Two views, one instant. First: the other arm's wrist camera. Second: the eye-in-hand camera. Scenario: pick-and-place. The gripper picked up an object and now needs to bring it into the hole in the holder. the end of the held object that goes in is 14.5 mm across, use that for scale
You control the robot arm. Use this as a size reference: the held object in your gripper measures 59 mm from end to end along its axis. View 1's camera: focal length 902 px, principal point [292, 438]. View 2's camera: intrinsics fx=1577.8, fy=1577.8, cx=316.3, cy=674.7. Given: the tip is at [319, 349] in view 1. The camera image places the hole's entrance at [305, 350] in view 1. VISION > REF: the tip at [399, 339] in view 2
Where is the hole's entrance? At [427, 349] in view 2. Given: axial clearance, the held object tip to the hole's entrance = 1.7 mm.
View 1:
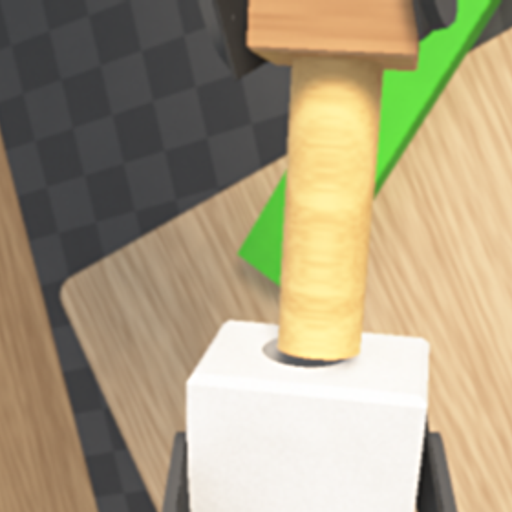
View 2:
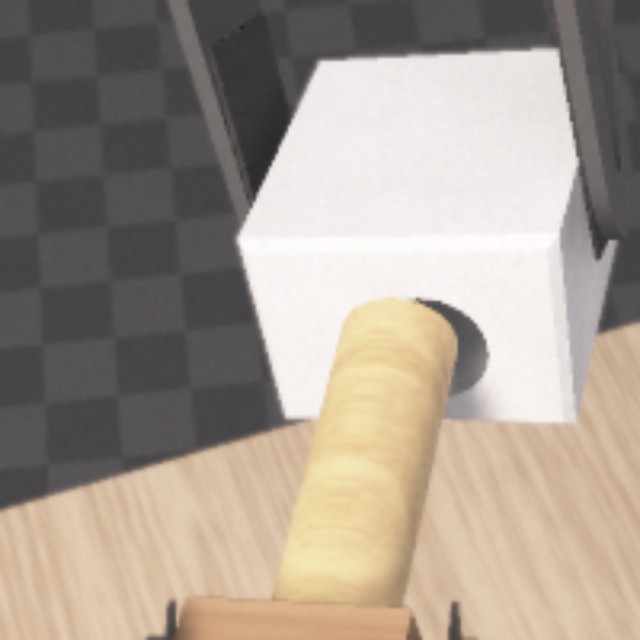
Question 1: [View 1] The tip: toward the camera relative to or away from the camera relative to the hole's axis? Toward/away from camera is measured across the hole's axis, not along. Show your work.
View 1: tip at [319, 349], hole at [305, 350]
View 2: tip at [399, 339], hole at [427, 349]
Let g be the gap along the axis, d the offset away from view 1's camera, and s the offset to the right in view 1
s ≈ 2.4 mm
In view 1 it looks 0.4 mm out along the axis: 0.93 g + 0.37 d = 0.4
In view 2 it looks -3.6 mm across the axis (right is positive): 0.47 d - 0.88 s = -3.6
Solving: g = 1.7 mm, d = -3.2 mm
Answer: toward

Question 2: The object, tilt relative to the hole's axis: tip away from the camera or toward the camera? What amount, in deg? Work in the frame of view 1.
toward, 9°

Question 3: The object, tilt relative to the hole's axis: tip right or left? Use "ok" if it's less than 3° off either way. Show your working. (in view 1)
Tip at [319, 349]
50 mm back along its center line: [340, 36]
If it were straight, that would be at [338, 34]
The difference has a component of 2.7 px right
At about 6.57 px/mm, that's 2.7 / 6.57 = 0.4 mm
Its back end leans asin(0.4 / 50) = 0° that way
Answer: ok
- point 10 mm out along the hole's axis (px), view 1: [308, 296]
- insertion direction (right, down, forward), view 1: [-0.04, 0.89, 0.46]
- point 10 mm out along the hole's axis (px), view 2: [410, 402]
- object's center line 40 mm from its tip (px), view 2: [335, 612]
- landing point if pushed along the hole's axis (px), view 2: [402, 330]
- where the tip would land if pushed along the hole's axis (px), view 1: [318, 358]

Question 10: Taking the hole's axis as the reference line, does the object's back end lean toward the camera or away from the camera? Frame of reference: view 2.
away

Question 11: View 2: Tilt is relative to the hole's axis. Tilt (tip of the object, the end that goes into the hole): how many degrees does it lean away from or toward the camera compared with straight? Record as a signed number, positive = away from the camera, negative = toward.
-9°
